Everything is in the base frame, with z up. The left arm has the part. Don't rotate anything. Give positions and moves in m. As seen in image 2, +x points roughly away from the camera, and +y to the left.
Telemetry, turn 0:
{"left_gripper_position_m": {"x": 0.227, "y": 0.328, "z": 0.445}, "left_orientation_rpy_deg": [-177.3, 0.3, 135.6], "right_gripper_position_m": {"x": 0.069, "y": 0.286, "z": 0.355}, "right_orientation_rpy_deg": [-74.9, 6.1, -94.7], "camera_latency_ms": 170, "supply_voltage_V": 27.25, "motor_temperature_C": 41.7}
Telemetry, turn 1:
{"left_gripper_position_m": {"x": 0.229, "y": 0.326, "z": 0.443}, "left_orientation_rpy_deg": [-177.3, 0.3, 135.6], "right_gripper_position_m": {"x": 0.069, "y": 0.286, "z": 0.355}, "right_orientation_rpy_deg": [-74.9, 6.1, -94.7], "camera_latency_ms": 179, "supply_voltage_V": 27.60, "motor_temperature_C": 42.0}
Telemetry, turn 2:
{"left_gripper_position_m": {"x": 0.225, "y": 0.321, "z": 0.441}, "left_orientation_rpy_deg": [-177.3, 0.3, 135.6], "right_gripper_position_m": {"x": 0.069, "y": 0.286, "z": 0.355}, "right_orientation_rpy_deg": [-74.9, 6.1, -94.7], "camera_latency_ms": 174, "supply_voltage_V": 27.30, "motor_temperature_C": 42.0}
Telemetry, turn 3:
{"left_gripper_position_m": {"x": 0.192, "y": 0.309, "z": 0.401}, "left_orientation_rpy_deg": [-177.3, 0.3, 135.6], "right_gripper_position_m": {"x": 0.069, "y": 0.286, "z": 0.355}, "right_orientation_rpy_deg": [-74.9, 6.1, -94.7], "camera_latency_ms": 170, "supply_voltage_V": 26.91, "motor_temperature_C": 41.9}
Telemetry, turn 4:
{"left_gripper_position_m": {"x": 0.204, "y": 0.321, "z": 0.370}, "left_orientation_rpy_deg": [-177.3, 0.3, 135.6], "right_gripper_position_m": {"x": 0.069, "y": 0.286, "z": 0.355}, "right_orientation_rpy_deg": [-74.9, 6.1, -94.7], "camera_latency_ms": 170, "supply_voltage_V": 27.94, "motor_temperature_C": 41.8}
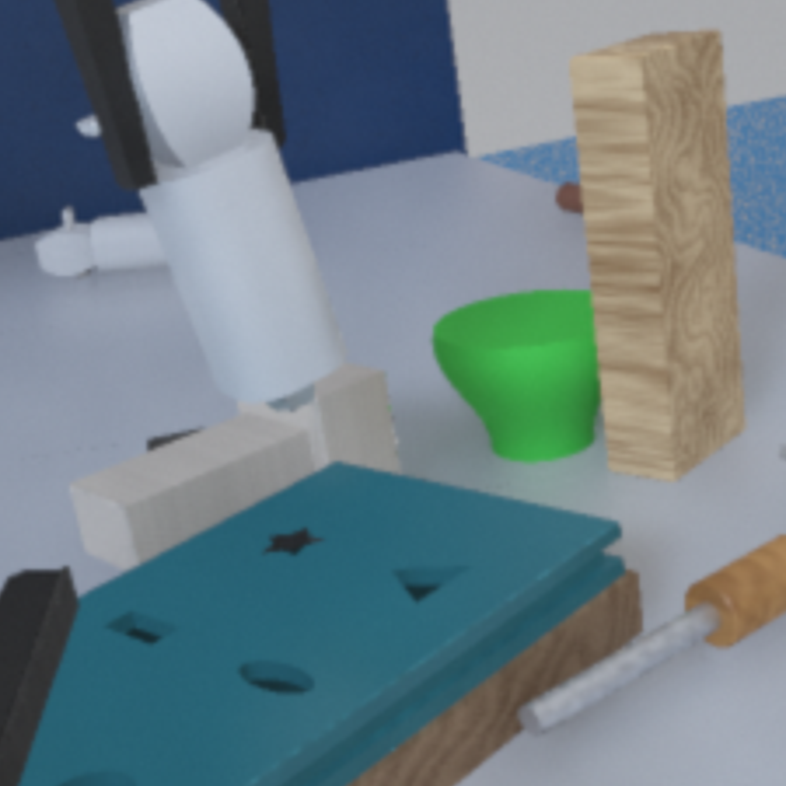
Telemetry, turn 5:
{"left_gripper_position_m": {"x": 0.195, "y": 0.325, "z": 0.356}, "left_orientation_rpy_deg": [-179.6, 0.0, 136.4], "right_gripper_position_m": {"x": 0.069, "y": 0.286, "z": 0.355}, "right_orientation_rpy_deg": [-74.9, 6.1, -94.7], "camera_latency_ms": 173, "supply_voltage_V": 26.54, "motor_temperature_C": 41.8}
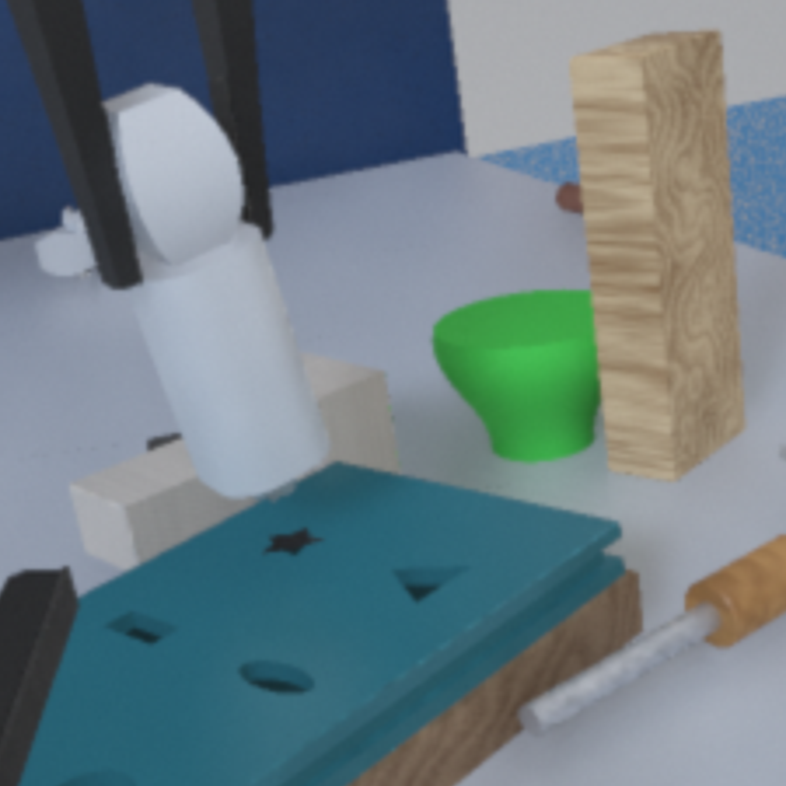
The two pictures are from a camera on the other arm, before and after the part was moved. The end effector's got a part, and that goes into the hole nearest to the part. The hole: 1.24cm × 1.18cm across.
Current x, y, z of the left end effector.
{"x": 0.195, "y": 0.325, "z": 0.356}

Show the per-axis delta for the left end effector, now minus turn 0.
{"x": -0.032, "y": -0.003, "z": -0.089}

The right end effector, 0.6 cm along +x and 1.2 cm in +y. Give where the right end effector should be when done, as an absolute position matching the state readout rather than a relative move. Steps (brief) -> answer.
Now at {"x": 0.069, "y": 0.286, "z": 0.355}
Move by {"x": 0.006, "y": 0.012, "z": 0.000}
x: 0.069 + 0.006 = 0.075
y: 0.286 + 0.012 = 0.298
z: 0.355 + 0.000 = 0.355
=> {"x": 0.075, "y": 0.298, "z": 0.355}
